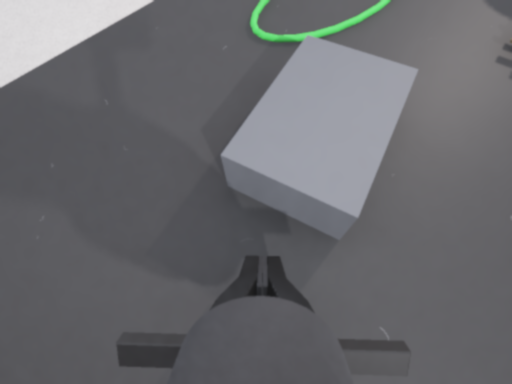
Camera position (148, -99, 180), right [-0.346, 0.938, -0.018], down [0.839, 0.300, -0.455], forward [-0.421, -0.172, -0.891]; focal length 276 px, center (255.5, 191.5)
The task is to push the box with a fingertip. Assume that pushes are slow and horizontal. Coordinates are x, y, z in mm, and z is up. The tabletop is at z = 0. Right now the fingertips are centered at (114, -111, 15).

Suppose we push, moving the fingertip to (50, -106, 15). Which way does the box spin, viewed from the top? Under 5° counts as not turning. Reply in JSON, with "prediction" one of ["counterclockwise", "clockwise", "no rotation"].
{"prediction": "no rotation"}

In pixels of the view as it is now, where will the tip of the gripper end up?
(300, 178)

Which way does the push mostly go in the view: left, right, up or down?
up

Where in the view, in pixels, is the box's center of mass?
(322, 128)

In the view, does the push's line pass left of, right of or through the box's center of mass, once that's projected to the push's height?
Through it
